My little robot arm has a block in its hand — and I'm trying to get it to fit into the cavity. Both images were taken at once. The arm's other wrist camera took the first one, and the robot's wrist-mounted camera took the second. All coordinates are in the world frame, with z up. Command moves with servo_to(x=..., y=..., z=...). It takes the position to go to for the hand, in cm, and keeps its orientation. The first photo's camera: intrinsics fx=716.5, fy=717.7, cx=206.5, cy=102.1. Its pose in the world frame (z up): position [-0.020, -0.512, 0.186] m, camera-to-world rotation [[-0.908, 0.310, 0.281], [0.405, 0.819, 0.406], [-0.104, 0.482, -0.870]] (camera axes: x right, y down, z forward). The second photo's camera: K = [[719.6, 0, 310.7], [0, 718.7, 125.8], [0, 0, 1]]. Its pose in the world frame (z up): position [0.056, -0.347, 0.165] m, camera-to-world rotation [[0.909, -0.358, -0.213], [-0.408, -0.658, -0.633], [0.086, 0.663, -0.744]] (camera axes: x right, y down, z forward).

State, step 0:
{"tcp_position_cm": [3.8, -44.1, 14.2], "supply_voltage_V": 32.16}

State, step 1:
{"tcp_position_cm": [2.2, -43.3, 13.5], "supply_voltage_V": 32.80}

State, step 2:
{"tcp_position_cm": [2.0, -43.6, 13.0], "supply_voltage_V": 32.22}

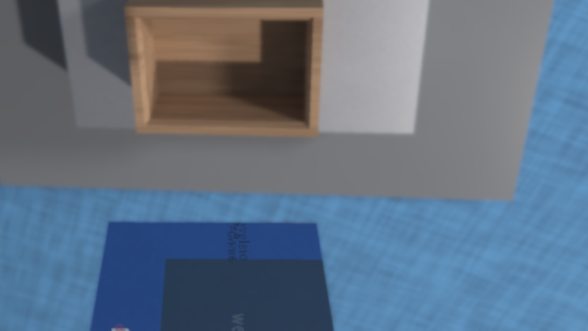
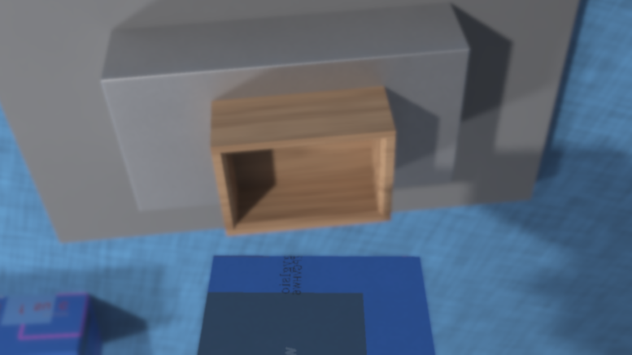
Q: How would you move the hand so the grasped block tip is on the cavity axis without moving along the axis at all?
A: servo_to(x=1.5, y=-45.1, z=13.0)

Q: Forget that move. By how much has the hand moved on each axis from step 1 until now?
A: [-0.2, -0.3, -0.5]

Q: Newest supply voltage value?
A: 32.22 V
